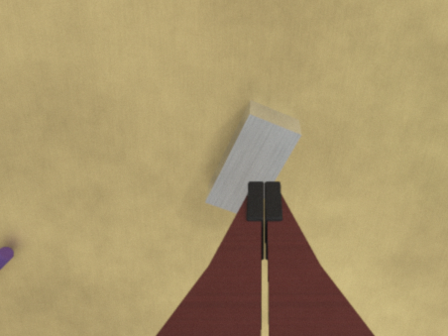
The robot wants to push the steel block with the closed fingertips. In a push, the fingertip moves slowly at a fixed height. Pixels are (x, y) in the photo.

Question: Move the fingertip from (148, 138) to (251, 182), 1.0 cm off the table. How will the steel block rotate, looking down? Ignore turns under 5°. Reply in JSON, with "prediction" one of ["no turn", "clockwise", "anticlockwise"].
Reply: {"prediction": "anticlockwise"}
